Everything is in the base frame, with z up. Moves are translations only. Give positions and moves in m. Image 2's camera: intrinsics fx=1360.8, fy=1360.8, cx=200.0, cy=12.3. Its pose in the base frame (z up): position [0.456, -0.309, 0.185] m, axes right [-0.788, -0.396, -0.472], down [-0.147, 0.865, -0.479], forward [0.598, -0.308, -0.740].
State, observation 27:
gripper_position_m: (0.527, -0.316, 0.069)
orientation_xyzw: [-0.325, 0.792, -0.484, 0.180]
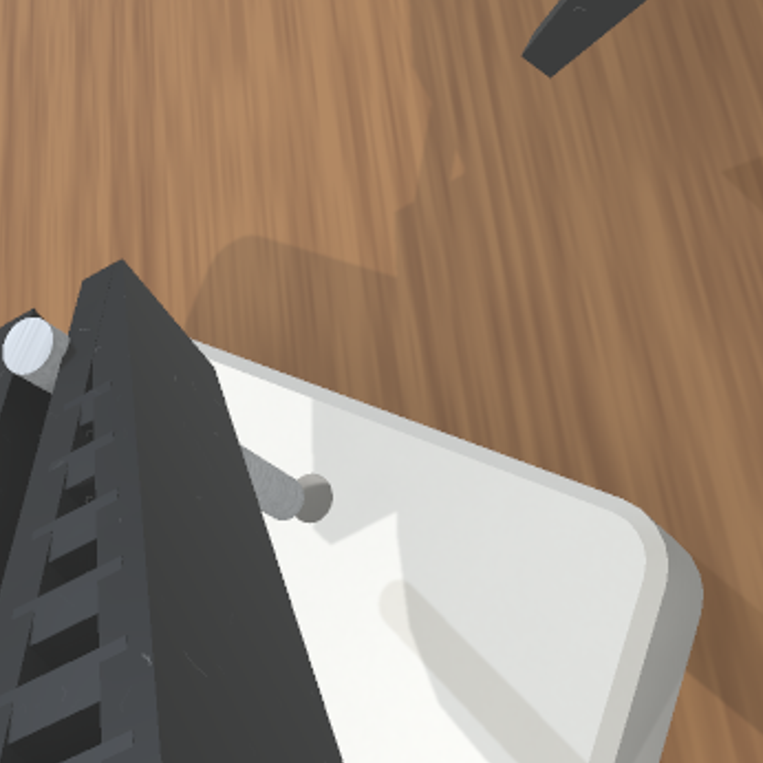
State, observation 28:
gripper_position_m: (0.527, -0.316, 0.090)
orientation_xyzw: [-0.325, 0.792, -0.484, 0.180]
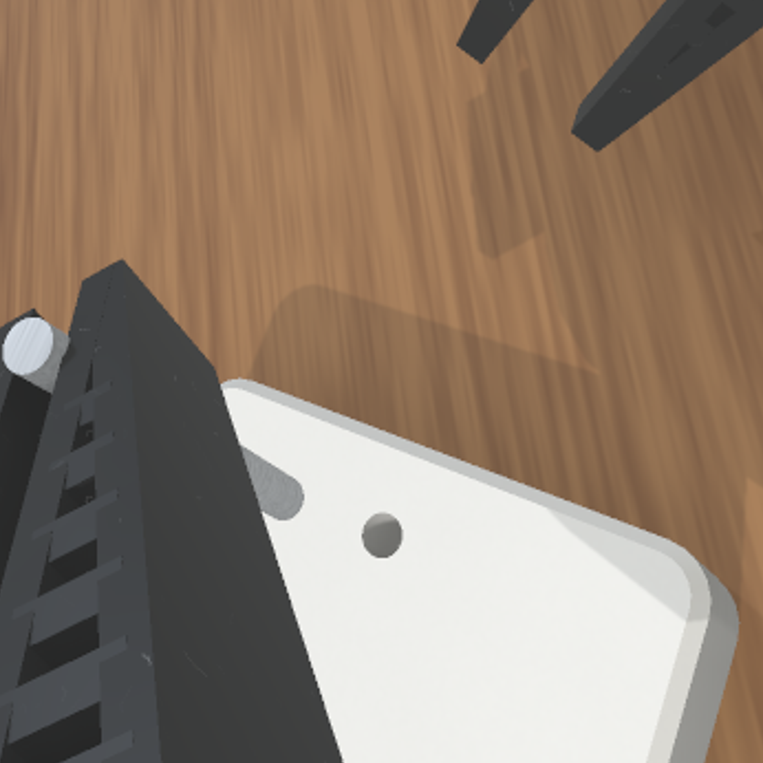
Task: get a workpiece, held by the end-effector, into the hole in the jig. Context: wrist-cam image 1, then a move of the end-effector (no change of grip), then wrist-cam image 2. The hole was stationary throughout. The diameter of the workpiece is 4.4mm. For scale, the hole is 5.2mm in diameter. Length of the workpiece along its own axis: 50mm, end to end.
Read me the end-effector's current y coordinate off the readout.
-0.316

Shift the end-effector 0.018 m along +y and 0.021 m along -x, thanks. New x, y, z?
(0.506, -0.298, 0.090)

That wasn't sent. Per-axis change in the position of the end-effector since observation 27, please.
(0.000, 0.000, 0.021)
